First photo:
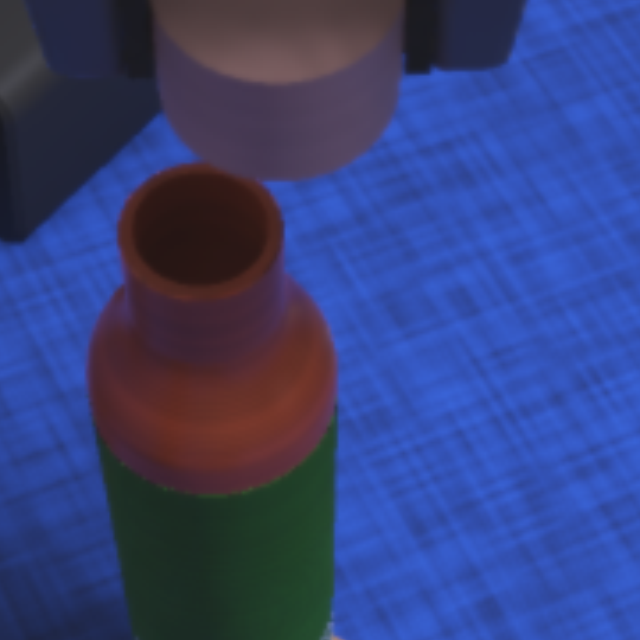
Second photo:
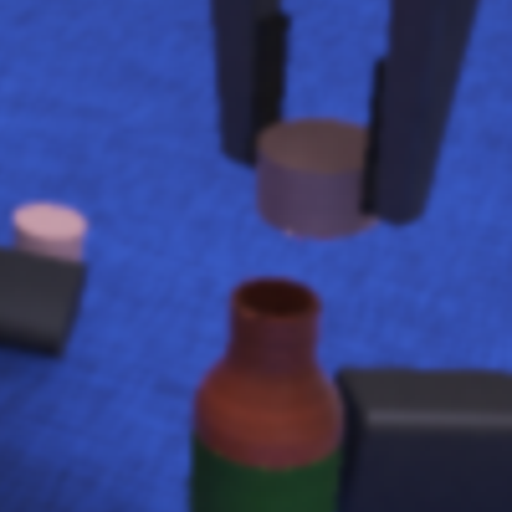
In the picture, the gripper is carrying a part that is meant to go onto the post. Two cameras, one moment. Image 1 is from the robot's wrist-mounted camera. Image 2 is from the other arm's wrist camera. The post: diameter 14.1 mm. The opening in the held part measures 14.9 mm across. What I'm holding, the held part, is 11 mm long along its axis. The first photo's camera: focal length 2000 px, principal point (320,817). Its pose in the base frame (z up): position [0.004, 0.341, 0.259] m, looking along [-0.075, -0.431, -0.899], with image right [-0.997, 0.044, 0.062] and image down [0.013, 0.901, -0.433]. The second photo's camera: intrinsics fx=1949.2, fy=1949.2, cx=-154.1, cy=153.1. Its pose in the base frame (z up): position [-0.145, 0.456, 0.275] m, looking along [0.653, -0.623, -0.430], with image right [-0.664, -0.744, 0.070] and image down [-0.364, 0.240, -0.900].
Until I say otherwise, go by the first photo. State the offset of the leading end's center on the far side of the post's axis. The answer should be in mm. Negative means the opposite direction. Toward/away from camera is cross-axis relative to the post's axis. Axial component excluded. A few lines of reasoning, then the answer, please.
The first photo: leading end at (279,83), post at (200,228)
The second photo: leading end at (317,210), post at (275,297)
Let g be the gap along the axis, d the offset away from the first photo's camera, and s the offset to the right in the first photo
s ≈ 6.8 mm
In the first photo it looks 10.0 mm out along the axis: 0.61 g + 0.79 d - 0.03 s = 10.0
In the second photo it looks 13.3 mm out along the axis: 0.87 g + 0.41 d - 0.28 s = 13.3
Solving: g = 17.9 mm, d = -0.9 mm
=> -0.9
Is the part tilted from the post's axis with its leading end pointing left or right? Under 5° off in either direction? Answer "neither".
neither
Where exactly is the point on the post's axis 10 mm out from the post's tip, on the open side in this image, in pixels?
(193,148)
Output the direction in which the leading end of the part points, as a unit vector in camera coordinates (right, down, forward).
[0.00, 0.33, 0.94]
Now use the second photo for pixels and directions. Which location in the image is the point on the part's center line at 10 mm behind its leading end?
(321,150)
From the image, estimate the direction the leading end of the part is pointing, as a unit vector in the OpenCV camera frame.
[0.05, 0.89, 0.45]
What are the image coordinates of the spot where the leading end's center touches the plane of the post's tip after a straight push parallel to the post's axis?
(308,315)
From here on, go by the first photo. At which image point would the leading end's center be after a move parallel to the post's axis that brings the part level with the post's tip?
(282,235)
